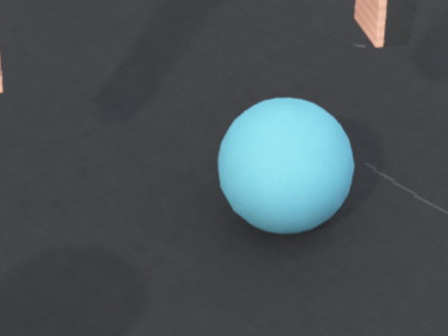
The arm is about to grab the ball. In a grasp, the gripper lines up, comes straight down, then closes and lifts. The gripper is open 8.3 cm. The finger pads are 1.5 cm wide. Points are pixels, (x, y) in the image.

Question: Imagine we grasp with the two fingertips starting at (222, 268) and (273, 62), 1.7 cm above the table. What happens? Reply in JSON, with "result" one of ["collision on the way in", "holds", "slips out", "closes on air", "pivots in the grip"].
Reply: {"result": "holds"}
